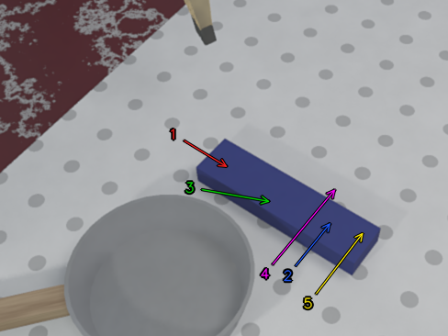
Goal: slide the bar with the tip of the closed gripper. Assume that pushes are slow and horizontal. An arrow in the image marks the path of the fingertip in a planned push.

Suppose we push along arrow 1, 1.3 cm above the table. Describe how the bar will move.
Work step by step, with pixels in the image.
The push goes from (184, 140) to (226, 166).
In the image, it goes mostly right.
The center of mass is at (285, 203).
The push's line passes through the center of mass.
Pushing right, through the center of mass, slides it with almost no turn.
Answer: It slides along with almost no turn.
